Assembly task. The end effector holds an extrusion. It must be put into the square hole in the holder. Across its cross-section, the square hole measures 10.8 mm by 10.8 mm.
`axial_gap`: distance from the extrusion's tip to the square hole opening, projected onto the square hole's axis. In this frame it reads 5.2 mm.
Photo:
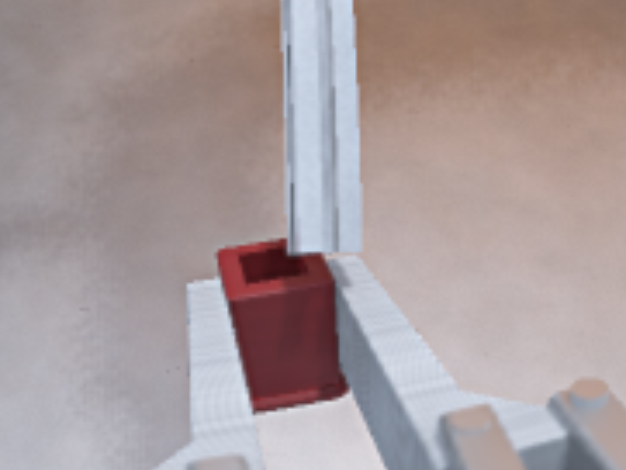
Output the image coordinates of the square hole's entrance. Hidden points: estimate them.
(272, 263)

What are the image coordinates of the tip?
(323, 252)

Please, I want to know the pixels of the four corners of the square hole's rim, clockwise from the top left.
(237, 254), (297, 244), (309, 273), (245, 284)

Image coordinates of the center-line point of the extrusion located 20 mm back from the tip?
(320, 128)

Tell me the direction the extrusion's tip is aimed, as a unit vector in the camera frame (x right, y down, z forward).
[0.00, 0.99, -0.15]

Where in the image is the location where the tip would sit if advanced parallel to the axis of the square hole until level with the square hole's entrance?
(325, 280)

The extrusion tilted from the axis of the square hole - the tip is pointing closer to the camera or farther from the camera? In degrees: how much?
30° closer

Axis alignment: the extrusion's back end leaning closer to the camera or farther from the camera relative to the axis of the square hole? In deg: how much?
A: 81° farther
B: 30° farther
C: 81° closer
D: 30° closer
B

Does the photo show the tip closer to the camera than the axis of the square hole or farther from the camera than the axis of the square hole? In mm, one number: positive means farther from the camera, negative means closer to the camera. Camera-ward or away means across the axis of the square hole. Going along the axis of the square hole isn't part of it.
-7.3

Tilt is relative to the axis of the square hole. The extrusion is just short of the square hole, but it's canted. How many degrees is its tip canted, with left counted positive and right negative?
+5°

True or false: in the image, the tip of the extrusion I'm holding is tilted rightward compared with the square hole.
False
